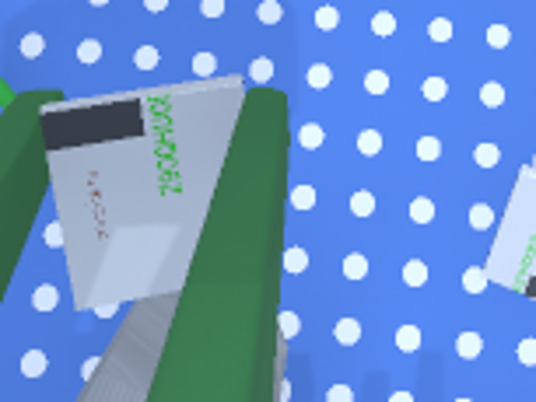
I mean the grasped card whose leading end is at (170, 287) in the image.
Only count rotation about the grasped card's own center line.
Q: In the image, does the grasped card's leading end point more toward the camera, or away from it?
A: away
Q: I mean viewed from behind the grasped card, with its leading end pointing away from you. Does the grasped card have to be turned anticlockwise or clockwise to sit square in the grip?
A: clockwise
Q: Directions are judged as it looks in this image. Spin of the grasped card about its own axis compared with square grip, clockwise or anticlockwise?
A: anticlockwise
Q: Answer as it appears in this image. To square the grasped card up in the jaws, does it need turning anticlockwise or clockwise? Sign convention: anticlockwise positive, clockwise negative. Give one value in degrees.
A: -14.4
